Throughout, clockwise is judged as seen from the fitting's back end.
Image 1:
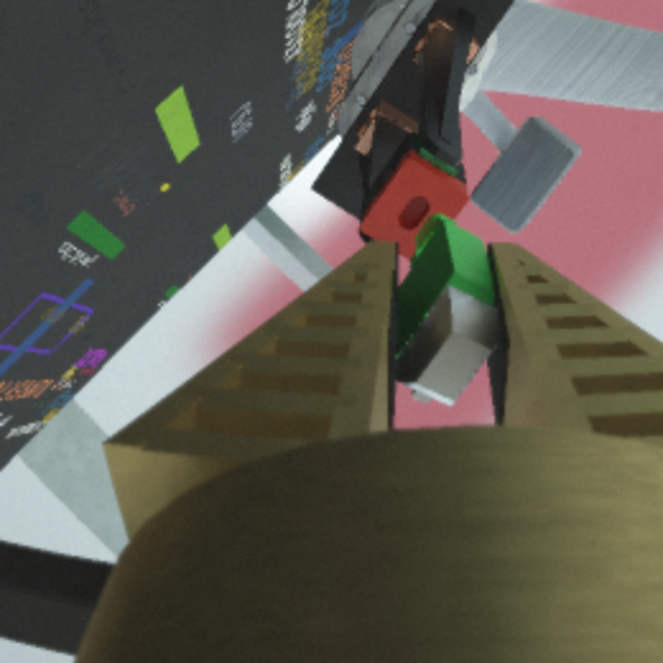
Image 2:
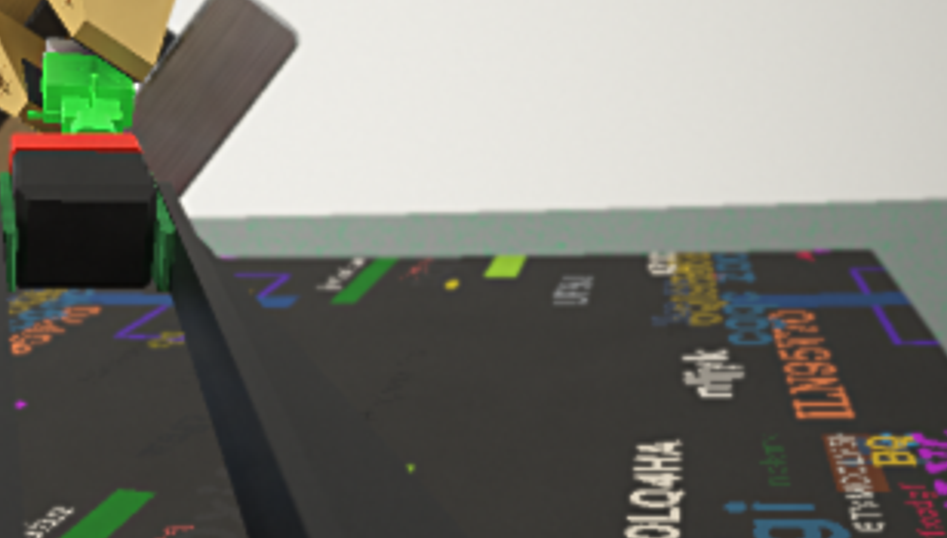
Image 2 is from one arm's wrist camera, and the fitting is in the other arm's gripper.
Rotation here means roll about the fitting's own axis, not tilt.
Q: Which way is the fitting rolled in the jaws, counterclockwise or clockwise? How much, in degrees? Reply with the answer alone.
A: Clockwise, 30 degrees
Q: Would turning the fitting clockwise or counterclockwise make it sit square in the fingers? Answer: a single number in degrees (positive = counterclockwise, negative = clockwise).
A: 30
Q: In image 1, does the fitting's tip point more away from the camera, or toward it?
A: Away
